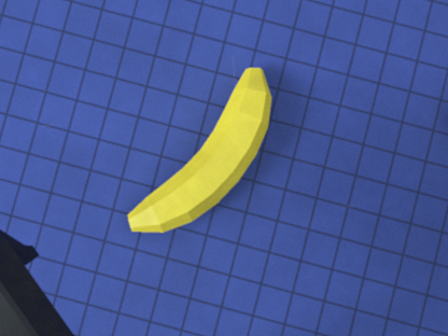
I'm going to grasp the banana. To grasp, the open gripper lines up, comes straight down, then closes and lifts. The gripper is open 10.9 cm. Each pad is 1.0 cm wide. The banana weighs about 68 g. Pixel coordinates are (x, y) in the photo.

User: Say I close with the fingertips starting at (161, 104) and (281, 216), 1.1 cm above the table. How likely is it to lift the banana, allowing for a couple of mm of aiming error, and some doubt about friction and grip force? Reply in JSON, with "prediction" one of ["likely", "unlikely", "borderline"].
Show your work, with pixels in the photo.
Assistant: Way in: clear.
The fingers overlap it by 1.7 cm from their tips.
Width at the pads: 3.3 cm
Once gripped, the pads press on it about 5° from head-on.
Weight: about 68 g
Center of mass: (213, 160), 0.6 cm horizontally from the middle of where it's gripped
The pads can hold that.
Answer: {"prediction": "likely"}
